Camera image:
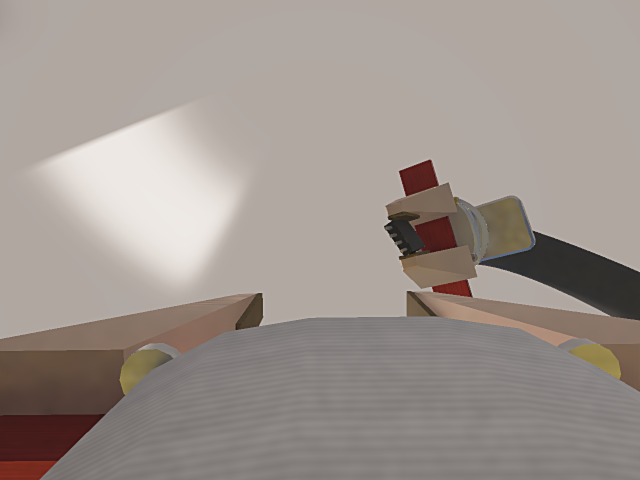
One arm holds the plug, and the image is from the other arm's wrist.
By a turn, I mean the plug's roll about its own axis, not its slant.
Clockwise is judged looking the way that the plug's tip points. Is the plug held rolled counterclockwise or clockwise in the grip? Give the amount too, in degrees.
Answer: Clockwise, 18 deg

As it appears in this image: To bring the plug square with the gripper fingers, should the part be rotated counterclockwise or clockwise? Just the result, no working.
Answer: Clockwise
